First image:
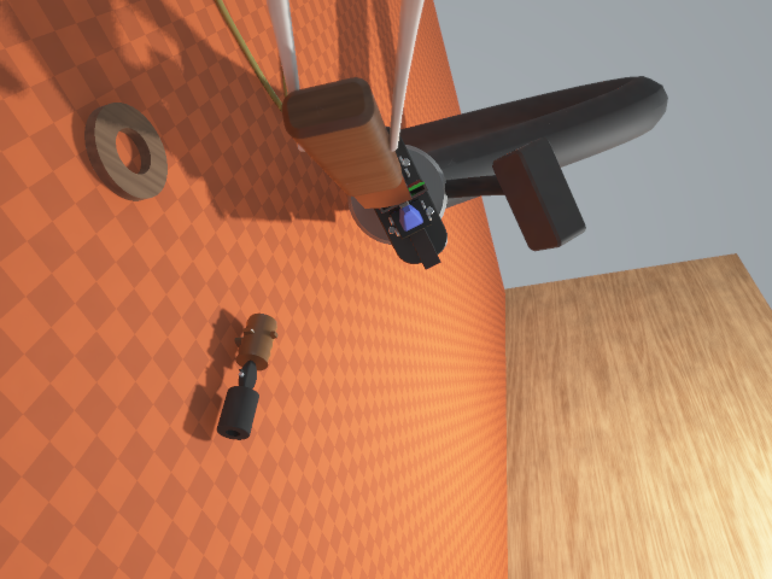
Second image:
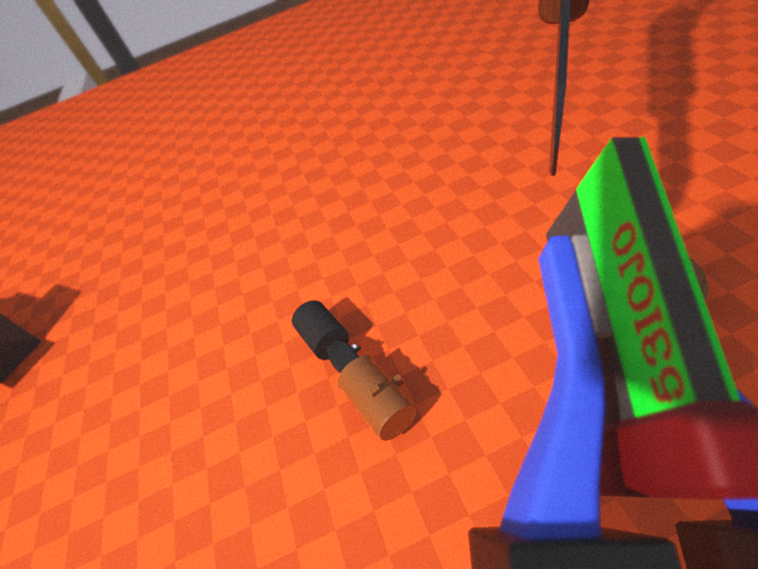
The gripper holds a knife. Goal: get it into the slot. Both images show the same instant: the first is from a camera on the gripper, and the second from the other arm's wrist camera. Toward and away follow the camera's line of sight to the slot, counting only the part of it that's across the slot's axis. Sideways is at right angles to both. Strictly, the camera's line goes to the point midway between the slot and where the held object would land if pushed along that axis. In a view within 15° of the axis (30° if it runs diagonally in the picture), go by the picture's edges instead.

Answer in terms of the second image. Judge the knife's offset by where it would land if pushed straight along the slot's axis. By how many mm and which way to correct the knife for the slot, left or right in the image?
3.9 mm right
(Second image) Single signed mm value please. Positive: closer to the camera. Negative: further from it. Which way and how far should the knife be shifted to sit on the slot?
6.5
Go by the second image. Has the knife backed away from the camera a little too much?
Yes
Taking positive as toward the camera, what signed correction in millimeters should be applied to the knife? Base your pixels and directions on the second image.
+6.5 mm
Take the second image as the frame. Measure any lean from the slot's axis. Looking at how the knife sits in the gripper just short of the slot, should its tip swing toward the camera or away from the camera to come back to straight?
Its tip should swing 8° away from the camera.
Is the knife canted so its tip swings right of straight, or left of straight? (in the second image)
Left
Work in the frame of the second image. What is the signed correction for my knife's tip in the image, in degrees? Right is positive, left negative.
12°
